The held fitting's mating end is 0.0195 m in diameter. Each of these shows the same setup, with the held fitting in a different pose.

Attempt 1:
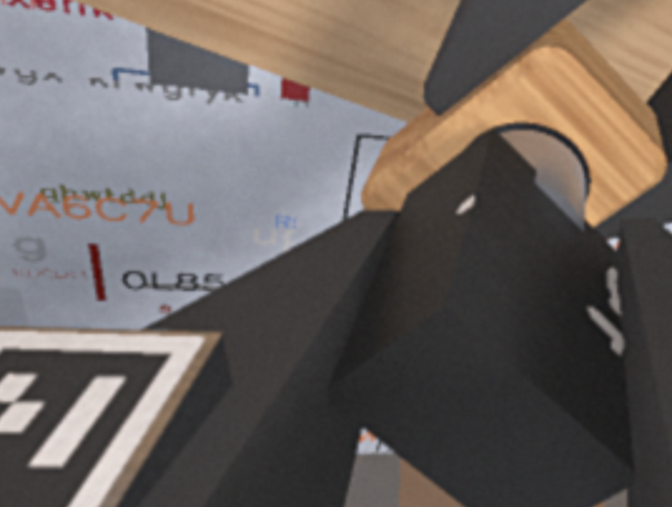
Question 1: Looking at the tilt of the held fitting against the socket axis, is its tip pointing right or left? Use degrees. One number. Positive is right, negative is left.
1

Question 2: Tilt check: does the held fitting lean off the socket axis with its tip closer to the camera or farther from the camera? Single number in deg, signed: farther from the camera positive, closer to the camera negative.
2

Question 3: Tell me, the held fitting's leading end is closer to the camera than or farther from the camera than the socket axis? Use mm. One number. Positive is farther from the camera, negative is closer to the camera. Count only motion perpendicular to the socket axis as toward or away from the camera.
-5.0

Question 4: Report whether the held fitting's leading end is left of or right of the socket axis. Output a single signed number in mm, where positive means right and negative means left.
0.1

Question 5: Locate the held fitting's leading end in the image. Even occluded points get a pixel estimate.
[524, 181]

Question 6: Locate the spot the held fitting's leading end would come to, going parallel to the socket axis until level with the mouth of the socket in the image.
[526, 156]

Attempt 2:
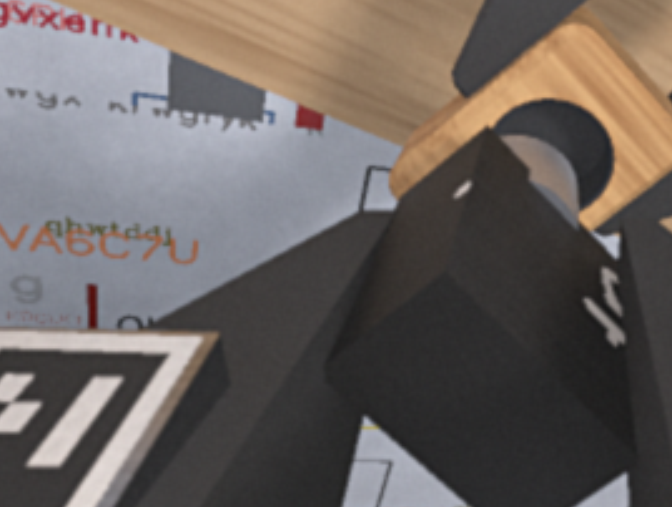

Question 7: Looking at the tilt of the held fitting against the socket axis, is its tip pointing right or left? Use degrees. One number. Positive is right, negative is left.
0

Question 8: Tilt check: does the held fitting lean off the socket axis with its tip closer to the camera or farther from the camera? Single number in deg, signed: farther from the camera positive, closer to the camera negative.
0

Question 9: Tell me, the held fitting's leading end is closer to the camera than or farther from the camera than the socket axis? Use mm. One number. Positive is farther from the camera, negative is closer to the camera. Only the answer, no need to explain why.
0.0

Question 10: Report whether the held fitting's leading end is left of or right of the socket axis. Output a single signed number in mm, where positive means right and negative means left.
-4.8

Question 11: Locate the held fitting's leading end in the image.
[516, 189]

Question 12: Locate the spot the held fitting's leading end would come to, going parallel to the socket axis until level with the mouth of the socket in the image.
[521, 157]

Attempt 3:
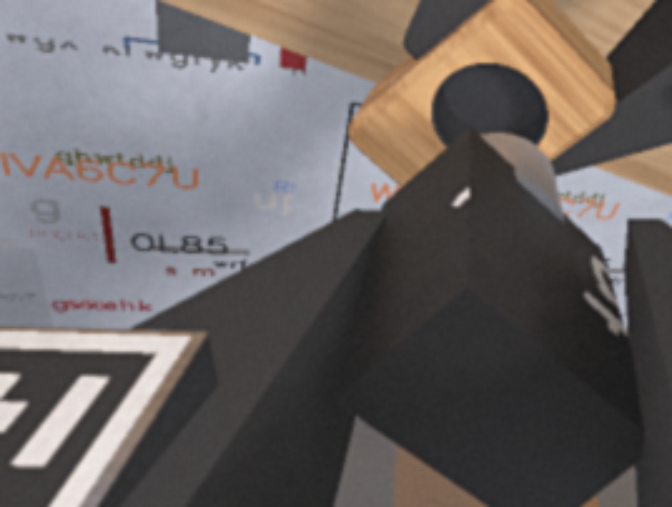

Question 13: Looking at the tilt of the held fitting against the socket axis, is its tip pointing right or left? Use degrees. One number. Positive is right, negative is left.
-7

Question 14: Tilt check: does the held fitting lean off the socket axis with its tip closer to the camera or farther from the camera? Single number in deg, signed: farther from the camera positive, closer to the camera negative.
7

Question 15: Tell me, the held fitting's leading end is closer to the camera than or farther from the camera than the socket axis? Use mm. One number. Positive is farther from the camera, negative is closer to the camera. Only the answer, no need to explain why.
-3.0

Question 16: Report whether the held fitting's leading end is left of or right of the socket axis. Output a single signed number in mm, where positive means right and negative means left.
3.3

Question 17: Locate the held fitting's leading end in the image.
[494, 186]

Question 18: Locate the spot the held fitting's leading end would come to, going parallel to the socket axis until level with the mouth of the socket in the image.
[508, 105]

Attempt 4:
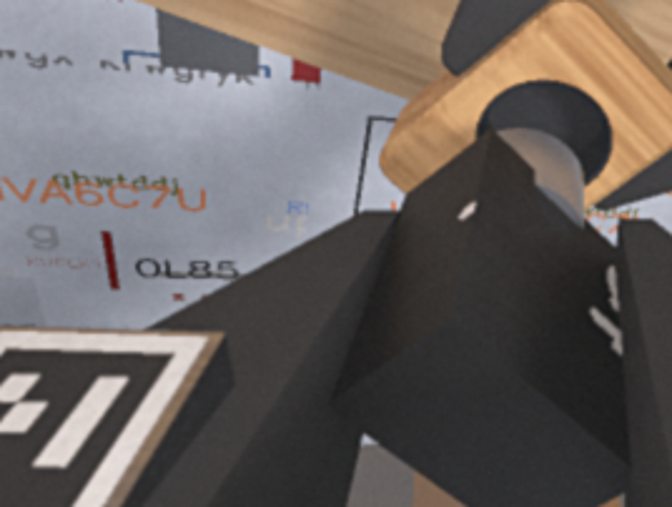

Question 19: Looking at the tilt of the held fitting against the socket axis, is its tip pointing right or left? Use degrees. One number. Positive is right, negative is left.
0

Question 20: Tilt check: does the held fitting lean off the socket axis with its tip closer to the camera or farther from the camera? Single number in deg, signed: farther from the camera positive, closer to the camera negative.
0

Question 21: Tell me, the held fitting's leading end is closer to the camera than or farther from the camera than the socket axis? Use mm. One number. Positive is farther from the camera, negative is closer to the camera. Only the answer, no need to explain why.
2.3

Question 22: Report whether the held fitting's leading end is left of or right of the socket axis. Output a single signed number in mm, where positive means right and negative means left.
-3.0

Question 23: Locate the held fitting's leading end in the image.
[521, 178]

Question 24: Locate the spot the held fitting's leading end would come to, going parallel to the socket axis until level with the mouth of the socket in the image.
[525, 151]

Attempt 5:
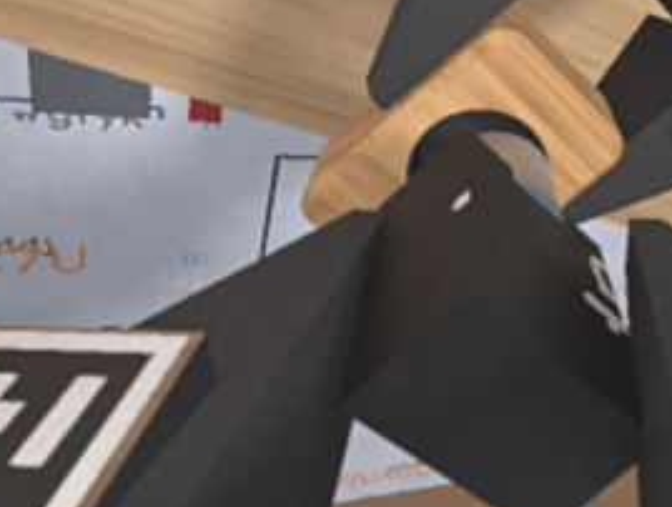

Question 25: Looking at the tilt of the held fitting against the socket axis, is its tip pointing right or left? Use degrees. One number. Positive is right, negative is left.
-1

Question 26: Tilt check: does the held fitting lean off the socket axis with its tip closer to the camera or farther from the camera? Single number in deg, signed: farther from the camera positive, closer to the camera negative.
2

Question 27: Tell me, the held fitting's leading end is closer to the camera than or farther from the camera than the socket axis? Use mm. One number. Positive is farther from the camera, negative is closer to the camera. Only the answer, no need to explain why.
-0.6

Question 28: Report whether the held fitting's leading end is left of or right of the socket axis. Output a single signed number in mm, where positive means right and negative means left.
1.9

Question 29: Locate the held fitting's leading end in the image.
[491, 184]

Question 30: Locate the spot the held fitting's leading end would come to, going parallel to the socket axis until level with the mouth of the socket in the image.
[490, 168]

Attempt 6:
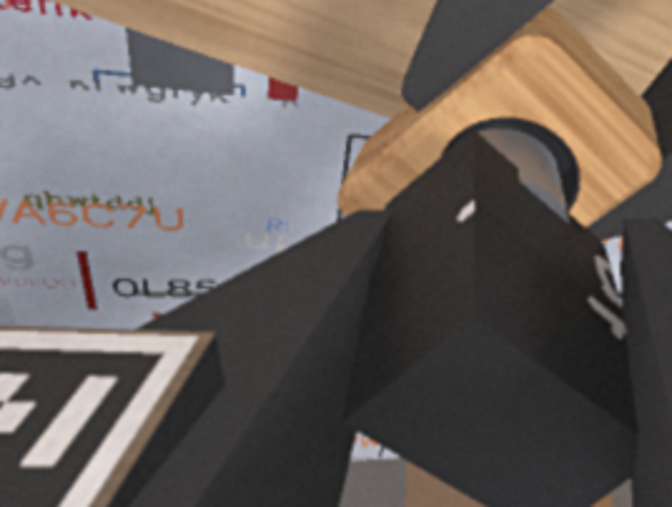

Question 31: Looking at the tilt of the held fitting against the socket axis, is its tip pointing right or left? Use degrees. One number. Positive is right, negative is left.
-8

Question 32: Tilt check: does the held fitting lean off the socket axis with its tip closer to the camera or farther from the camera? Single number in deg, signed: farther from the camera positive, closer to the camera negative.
2

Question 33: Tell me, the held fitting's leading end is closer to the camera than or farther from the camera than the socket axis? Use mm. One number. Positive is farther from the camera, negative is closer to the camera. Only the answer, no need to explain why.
-0.8

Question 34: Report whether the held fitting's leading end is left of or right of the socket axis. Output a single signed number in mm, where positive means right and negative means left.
-1.8

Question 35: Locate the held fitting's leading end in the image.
[496, 179]

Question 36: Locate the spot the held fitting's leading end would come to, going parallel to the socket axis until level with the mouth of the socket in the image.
[497, 174]

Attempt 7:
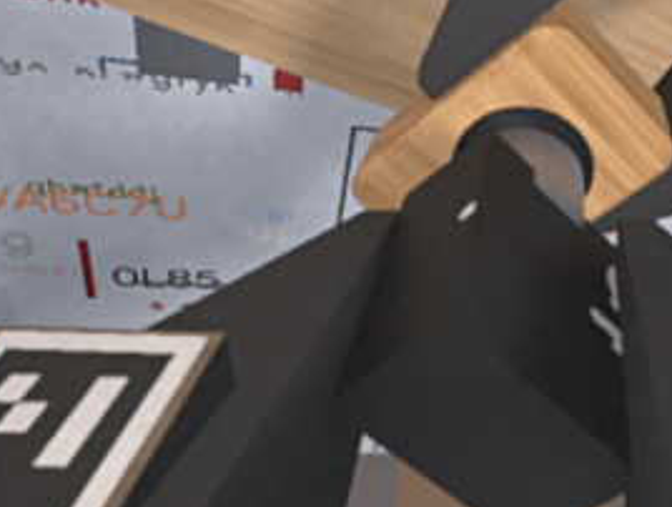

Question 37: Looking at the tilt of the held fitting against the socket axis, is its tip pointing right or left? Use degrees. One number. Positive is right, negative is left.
0

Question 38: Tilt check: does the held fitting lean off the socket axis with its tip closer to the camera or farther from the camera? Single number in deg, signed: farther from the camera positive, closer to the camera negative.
0

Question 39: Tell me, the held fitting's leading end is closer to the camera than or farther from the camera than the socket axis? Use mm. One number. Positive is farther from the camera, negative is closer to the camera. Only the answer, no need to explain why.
0.0

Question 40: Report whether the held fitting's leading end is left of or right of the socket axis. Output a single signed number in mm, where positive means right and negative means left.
0.0

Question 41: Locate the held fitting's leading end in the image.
[521, 178]

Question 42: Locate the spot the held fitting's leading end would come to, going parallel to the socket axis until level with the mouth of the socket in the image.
[523, 169]

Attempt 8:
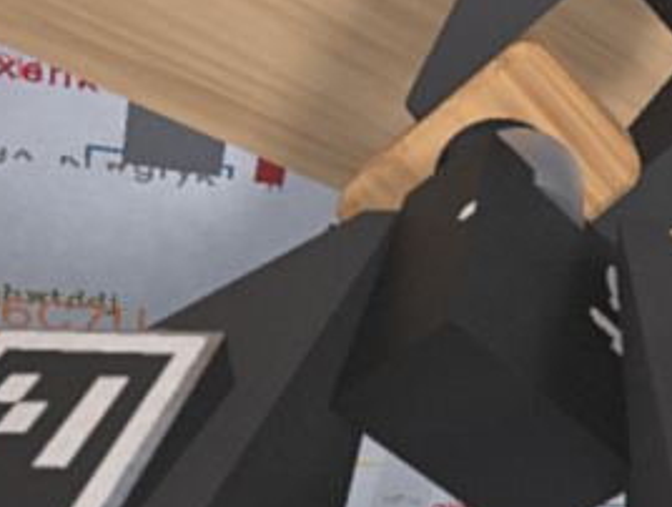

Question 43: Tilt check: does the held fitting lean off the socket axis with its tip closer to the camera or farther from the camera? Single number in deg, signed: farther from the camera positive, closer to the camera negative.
-15

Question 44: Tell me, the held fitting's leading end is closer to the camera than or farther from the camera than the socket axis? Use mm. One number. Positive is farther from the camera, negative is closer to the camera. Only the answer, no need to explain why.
-5.1

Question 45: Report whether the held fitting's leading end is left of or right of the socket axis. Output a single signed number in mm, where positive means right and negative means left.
3.5

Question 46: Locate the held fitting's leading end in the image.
[521, 178]

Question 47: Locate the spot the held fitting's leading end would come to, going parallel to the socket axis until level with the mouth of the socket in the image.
[524, 157]
